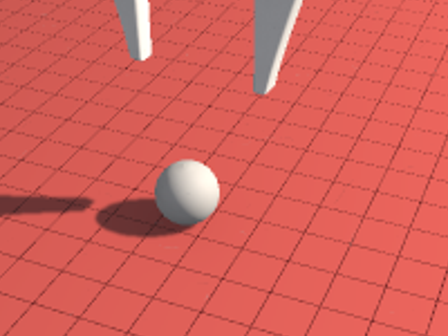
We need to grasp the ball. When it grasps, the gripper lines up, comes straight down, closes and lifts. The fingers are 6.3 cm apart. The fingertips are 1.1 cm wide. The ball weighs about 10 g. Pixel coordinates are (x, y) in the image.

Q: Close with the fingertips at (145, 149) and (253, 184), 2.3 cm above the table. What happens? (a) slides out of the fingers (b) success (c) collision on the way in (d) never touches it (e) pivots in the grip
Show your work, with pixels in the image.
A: Way in: clear.
The fingers overlap it by 0.7 cm from their tips.
They meet a corner or a slope.
That's too steep for friction to hold.
Answer: a
